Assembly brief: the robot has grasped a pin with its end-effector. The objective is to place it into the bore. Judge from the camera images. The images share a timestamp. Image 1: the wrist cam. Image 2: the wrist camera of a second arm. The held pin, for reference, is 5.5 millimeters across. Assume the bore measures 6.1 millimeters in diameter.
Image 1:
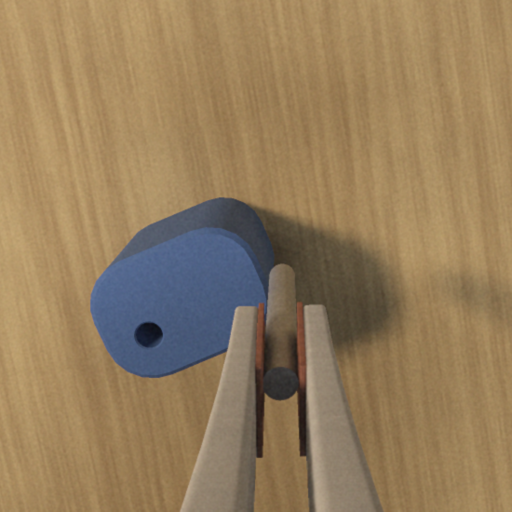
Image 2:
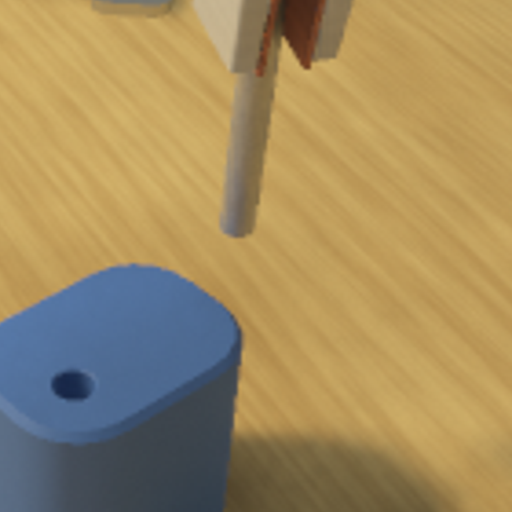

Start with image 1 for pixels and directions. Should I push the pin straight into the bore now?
Not yet. Swing the pin's tail end 2 degrees to the near side, pivoting on its tip. Shift the pin 24.7 mm left and 24.7 mm to the far side. Then guide it straight in.
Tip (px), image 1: [282, 276]
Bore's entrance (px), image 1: [149, 335]
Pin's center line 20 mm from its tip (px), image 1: [281, 311]
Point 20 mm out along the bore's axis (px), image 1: [131, 371]
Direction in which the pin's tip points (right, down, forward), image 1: [-0.05, -0.17, 0.98]
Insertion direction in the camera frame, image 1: [-0.05, -0.13, 0.99]
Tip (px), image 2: [237, 225]
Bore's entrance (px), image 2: [74, 384]
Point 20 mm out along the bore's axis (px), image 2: [74, 276]
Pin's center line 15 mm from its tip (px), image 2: [247, 145]
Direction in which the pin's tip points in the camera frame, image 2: [-0.01, 0.69, 0.72]
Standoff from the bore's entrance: 9.6 mm
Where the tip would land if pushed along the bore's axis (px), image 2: [232, 274]
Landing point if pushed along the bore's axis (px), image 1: [282, 264]
